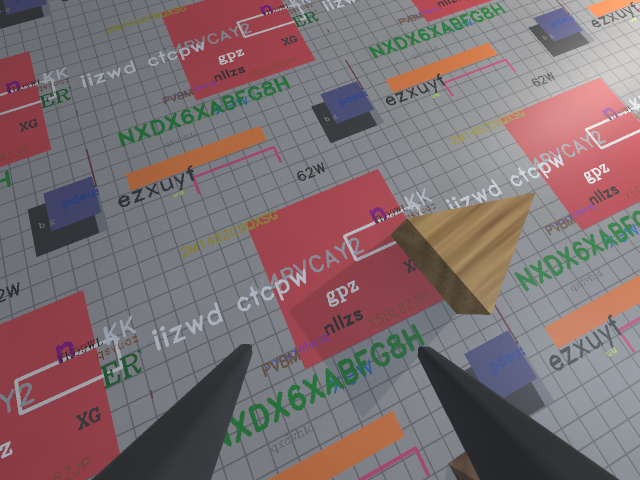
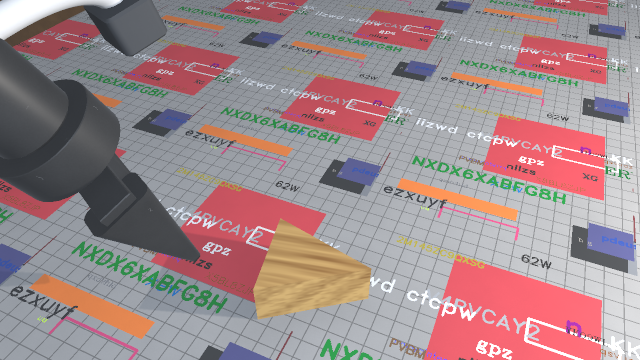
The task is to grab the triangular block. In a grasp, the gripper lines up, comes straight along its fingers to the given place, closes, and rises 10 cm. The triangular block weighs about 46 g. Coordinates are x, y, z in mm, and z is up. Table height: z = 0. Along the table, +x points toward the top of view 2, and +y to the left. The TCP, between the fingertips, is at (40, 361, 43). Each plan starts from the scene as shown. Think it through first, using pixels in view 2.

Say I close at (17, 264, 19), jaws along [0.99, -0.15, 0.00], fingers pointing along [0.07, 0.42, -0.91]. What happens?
Open fingertips: (295, 315) and (314, 230)
Their height above the table: 19 mm
Way in: clear.
The fingers overlap it by 18 mm from their tips.
Width at the pads: 42 mm
Once gripped, the pads press on it about 25° from head-on.
Weight: about 46 g
Center of mass: (302, 272)
The pads can hold that.
Answer: It's held firmly, and lifts cleanly.

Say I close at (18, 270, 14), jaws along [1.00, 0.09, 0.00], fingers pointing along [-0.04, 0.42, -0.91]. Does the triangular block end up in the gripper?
Open fingertips: (295, 233) and (301, 318)
Their height above the table: 14 mm
Way in: clear.
The fingers overlap it by 23 mm from their tips.
Width at the pads: 49 mm
Once gripped, the pads press on it about 25° from head-on.
Weight: about 46 g
Center of mass: (302, 272)
The pads can hold that.
Answer: Yes.

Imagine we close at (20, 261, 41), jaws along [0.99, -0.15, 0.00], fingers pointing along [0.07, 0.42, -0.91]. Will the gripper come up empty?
Open fingertips: (299, 291) and (318, 206)
Their height above the table: 41 mm
Way in: clear.
Between the pads: nothing. They close 7 mm short of it.
Answer: Yes.

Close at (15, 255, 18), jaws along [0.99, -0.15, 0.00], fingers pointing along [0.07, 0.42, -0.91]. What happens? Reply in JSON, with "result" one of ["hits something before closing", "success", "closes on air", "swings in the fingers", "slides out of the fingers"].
Open fingertips: (310, 319) and (327, 233)
Their height above the table: 18 mm
Way in: clear.
The fingers overlap it by 19 mm from their tips.
Width at the pads: 33 mm
Once gripped, the pads press on it about 25° from head-on.
Weight: about 46 g
Center of mass: (302, 272)
The pads can hold that.
Answer: {"result": "success"}
